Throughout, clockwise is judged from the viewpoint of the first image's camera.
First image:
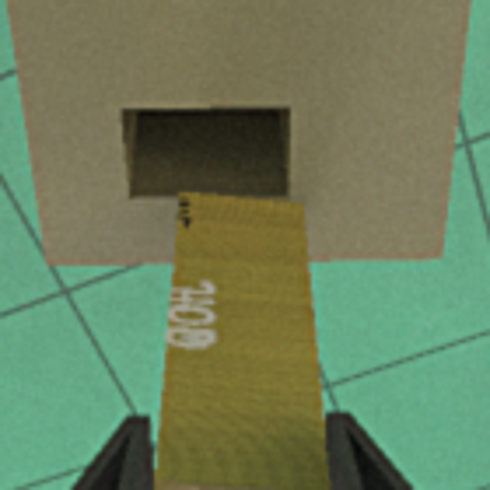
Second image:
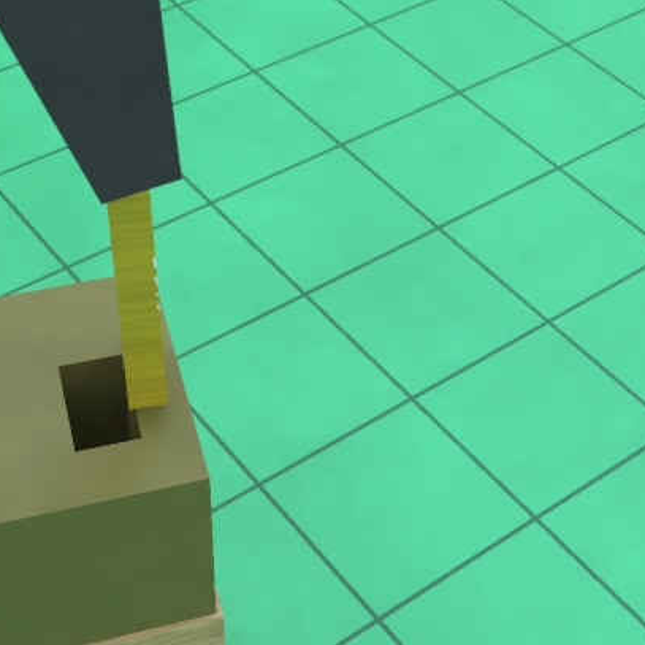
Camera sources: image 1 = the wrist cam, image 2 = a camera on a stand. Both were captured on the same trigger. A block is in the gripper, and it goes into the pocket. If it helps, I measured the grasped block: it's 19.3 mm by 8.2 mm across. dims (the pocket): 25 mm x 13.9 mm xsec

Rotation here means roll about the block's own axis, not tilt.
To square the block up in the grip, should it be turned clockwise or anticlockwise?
Anticlockwise
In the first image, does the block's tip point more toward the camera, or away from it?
Away
